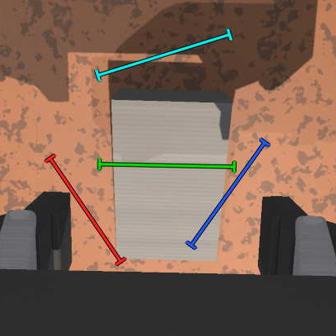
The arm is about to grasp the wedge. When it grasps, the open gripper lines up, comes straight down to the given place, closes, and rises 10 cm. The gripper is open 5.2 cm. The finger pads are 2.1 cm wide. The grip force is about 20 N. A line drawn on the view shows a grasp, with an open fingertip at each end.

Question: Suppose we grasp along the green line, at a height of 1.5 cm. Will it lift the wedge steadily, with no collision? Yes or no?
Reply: Yes
